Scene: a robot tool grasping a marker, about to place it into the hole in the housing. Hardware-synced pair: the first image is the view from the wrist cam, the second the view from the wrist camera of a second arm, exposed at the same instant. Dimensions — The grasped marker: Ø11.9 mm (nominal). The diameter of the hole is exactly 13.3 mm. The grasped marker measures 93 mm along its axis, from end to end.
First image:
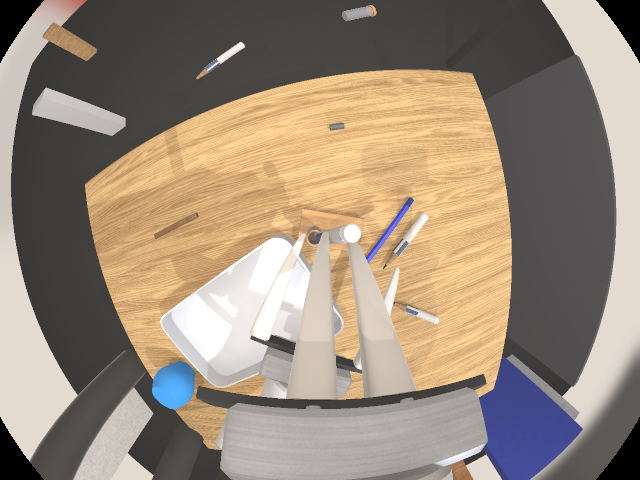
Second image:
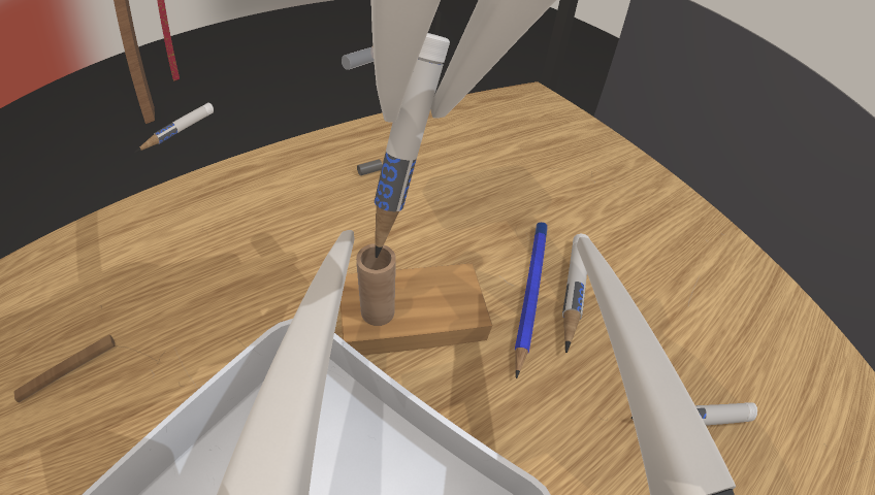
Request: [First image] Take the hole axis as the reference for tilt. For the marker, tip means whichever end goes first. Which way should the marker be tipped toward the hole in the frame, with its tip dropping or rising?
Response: rising
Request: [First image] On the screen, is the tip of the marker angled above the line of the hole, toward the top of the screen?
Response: No
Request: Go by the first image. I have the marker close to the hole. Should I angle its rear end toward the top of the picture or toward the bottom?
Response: Bottom
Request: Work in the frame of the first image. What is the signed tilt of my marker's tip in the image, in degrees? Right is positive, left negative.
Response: -15°
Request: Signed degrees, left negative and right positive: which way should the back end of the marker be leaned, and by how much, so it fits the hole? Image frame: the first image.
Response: -15°
